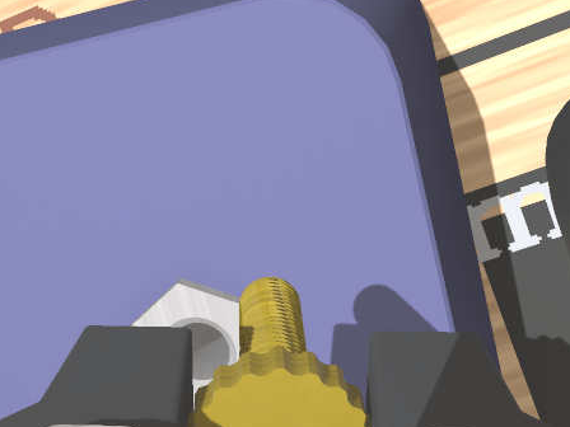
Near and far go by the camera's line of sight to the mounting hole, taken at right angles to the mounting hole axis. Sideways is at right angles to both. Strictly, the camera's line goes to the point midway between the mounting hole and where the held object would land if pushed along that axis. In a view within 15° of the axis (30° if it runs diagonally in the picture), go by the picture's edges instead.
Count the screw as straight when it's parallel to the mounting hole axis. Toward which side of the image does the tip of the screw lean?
Left
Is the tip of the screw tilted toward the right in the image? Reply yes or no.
no
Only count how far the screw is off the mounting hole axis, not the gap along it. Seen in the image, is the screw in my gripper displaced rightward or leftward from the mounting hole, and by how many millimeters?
Rightward, 4 mm
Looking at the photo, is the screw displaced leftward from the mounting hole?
No
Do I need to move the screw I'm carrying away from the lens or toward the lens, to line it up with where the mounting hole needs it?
I need to move it away from the lens.
